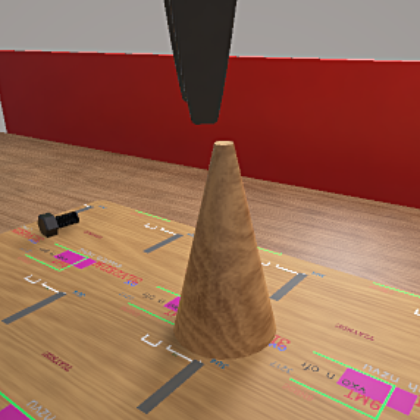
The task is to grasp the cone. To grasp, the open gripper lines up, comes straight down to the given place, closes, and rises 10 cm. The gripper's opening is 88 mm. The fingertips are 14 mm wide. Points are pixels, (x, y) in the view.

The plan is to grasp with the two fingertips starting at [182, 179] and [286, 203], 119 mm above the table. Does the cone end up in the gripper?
Yes.
